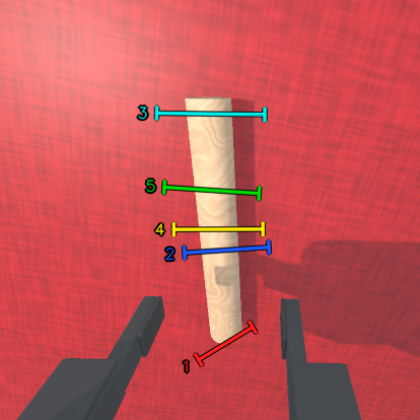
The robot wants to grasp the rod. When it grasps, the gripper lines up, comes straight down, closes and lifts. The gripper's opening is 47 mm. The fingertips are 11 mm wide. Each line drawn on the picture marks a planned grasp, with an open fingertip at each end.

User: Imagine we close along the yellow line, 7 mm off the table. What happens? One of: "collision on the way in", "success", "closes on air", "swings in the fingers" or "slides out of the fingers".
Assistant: success
